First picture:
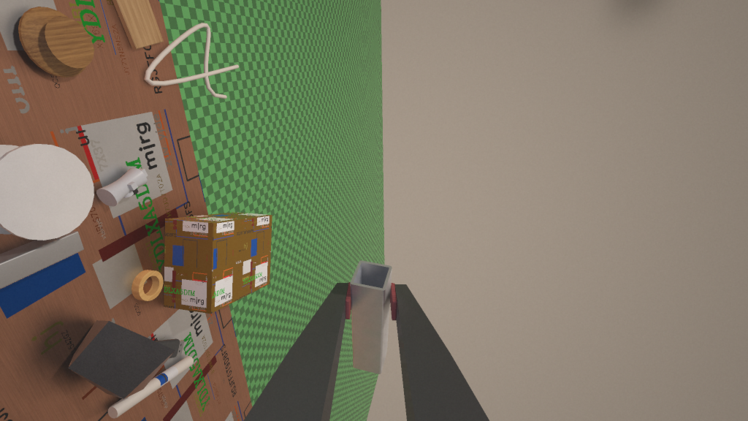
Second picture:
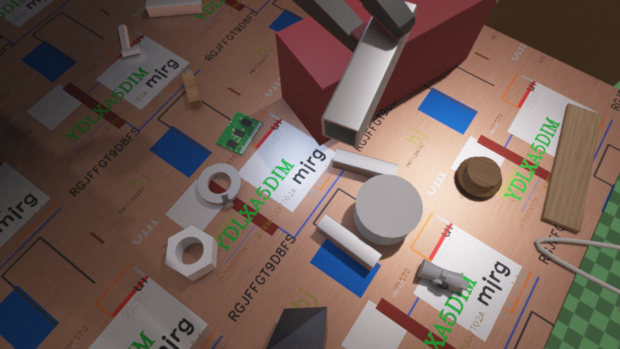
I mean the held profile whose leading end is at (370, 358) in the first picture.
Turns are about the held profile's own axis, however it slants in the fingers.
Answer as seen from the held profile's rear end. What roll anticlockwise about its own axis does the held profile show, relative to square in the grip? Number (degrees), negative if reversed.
-14

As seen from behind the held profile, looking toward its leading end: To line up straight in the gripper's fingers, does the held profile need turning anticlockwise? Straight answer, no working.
Yes

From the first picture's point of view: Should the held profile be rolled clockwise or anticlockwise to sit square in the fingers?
Anticlockwise
